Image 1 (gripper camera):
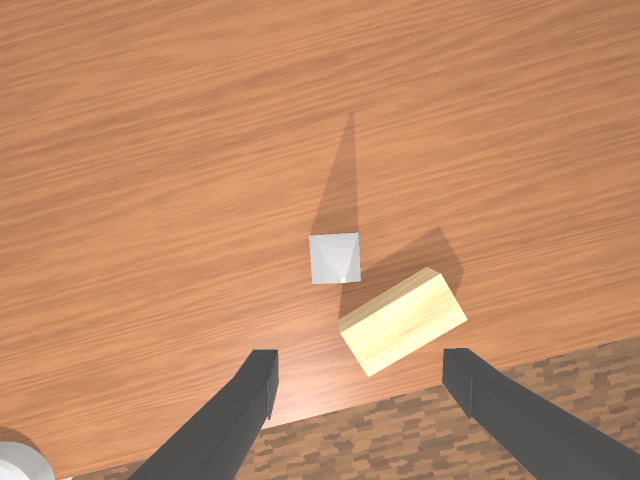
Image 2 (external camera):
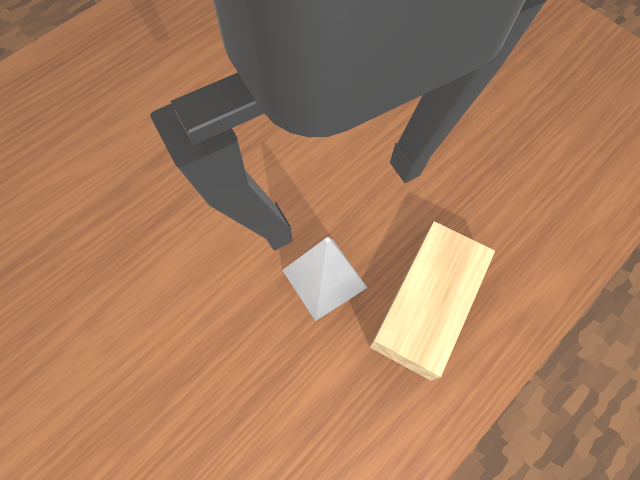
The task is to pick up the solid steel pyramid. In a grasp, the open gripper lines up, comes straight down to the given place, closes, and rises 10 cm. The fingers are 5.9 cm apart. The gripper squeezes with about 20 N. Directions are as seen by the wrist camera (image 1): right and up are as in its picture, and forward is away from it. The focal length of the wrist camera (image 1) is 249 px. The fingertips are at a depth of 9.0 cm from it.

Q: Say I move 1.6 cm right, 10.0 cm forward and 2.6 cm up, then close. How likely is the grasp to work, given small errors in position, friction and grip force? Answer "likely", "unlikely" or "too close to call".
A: too close to call

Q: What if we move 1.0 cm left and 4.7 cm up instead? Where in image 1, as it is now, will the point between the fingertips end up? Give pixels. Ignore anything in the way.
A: (332, 236)

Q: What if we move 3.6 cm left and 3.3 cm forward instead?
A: (275, 331)

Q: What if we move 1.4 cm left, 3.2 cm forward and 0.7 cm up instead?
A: (320, 318)

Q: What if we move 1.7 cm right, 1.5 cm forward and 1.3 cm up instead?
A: (395, 317)

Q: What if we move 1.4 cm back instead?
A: (368, 389)

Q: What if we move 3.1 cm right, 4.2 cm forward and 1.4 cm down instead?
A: (406, 351)

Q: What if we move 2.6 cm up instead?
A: (360, 293)

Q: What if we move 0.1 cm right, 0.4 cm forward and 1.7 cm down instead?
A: (361, 406)
